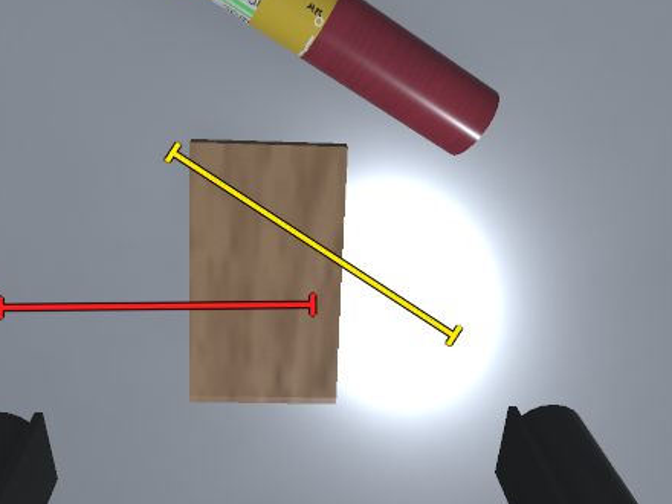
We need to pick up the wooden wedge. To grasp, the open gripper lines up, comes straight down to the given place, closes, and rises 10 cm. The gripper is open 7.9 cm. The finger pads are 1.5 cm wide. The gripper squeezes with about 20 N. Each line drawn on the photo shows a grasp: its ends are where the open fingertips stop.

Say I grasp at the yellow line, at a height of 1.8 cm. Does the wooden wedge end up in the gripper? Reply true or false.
false
